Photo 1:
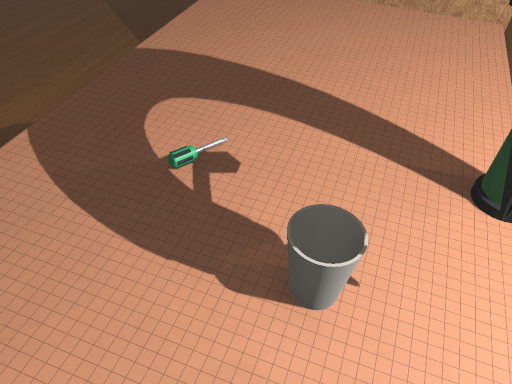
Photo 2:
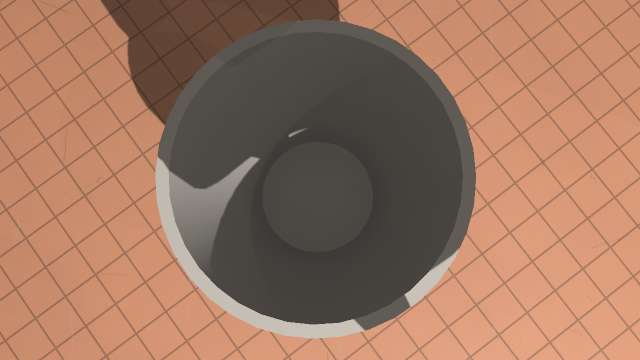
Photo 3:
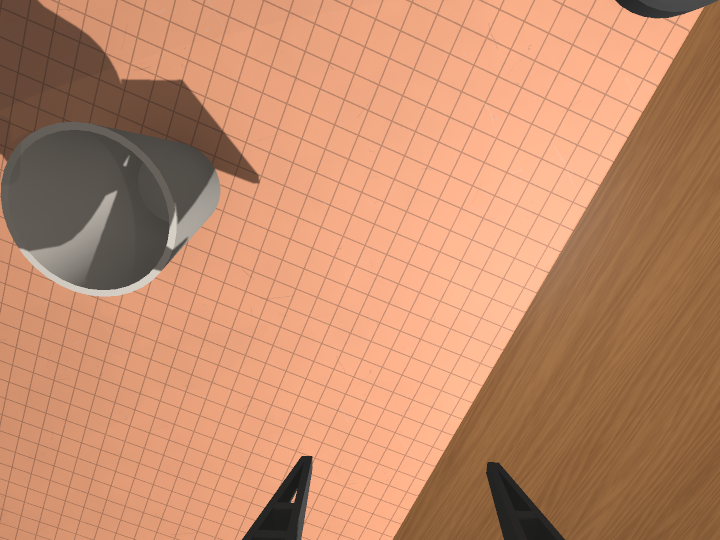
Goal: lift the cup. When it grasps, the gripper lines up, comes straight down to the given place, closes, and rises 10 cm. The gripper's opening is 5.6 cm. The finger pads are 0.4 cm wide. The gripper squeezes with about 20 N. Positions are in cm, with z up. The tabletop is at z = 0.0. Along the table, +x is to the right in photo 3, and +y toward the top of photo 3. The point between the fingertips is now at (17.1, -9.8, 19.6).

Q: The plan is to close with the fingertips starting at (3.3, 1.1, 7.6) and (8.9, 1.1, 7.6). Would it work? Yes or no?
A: No
